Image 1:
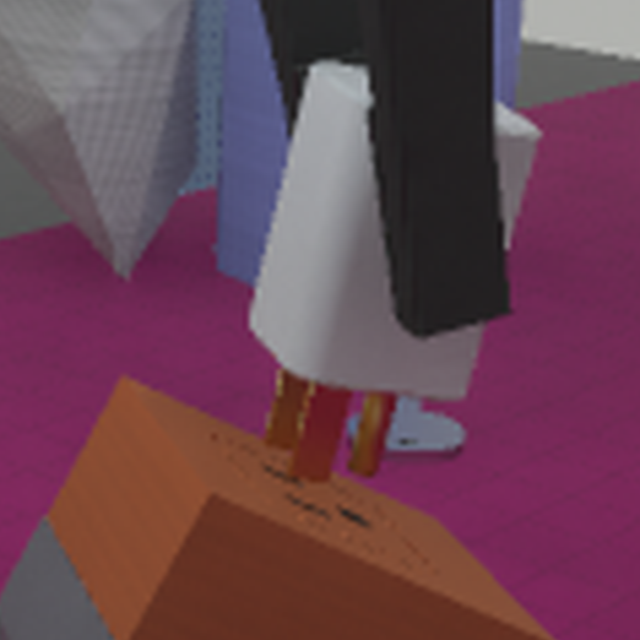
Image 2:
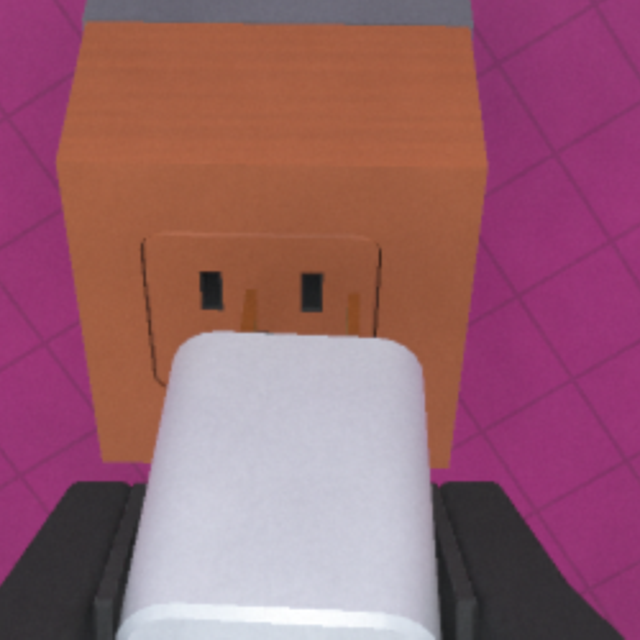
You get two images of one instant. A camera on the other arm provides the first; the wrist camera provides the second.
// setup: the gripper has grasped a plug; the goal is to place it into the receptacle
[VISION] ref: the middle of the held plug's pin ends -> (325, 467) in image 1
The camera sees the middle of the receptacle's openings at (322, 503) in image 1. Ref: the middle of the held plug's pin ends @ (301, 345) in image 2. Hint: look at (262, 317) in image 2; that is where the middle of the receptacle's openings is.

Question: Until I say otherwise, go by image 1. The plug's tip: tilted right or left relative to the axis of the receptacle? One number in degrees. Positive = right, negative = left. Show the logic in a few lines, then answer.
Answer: Tip at (325, 467)
30 mm back along its center line: (376, 279)
If it were straight, that would be at (425, 293)
The difference has a component of 49.4 px left
At about 6.8 px/mm, that's 49.4 / 6.8 = 7.3 mm
Its back end leans asin(7.3 / 30) = 14° that way, so its tip points right
=> 14
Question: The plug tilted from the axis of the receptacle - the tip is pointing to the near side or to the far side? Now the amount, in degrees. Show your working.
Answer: If it were straight, the plug would be seen about 80° from end-on
It's seen about 72° from end-on
Its back end leans 80 - 72 = 8° to the near side, so its tip points to the far side
=> Far side, 8°
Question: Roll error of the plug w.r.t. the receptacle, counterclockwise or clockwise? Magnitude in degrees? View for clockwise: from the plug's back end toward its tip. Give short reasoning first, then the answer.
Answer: Across its tip, its midline runs from (275, 461) to (375, 474)
Matched to the receptacle, that would run from (275, 461) to (375, 473)
So it's rolled about 0°
=> 0°
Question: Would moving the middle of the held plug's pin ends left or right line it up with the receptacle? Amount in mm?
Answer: Right, 2.3 mm
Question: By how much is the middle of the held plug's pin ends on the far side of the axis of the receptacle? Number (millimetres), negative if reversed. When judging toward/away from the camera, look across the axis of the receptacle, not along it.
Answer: 4.7
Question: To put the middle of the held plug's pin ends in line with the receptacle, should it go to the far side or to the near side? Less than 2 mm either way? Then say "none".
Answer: Near side
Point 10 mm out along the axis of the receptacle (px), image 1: (355, 446)
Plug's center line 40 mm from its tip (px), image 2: (286, 586)
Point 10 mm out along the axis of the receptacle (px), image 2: (259, 382)
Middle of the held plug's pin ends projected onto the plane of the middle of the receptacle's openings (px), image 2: (302, 318)
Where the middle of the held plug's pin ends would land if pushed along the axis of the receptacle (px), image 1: (312, 491)
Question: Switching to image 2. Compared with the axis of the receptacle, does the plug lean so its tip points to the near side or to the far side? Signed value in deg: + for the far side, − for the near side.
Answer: 17
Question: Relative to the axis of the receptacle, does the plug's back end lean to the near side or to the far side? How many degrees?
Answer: Near side, 17°
